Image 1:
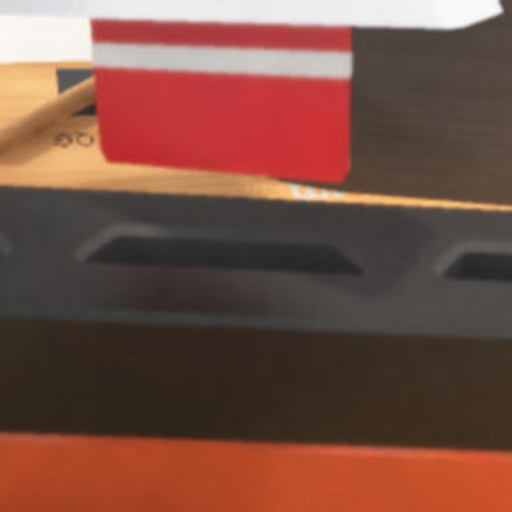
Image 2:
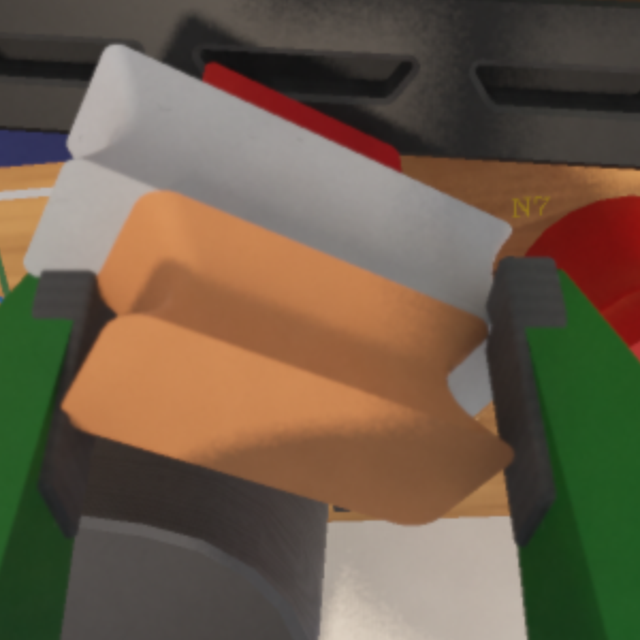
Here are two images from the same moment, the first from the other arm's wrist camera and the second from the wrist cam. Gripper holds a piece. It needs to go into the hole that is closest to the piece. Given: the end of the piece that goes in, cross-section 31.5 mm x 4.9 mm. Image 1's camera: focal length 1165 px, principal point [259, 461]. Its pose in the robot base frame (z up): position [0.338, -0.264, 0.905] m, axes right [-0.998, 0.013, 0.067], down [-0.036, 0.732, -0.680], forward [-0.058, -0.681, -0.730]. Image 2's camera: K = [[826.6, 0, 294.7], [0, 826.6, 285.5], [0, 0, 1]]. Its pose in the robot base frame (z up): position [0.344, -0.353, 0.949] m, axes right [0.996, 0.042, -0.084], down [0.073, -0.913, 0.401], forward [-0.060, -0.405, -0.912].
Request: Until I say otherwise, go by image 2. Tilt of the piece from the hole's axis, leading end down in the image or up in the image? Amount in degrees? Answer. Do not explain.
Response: up, 21.0 deg
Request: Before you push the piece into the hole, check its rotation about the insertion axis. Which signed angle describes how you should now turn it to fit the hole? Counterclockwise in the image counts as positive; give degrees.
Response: +26.7°
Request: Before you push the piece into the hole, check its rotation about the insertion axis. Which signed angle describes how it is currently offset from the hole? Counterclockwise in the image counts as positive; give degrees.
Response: -26.7°
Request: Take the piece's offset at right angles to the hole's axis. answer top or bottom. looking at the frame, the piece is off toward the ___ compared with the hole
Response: bottom
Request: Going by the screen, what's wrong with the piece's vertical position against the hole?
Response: It's low
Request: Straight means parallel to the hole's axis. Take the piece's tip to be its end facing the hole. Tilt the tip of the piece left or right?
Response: Right
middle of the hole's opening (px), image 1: [225, 248]
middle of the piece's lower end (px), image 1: [227, 168]
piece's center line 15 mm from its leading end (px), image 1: [222, 29]
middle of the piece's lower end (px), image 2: [299, 118]
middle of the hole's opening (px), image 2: [304, 75]
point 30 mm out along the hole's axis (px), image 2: [285, 118]
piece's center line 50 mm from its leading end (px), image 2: [294, 392]
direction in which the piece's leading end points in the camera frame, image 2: [0.02, -0.70, 0.71]
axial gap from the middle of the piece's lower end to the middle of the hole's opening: 7.6 mm
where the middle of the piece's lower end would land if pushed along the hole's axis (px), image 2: [303, 107]
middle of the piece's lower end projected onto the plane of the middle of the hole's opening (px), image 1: [224, 223]
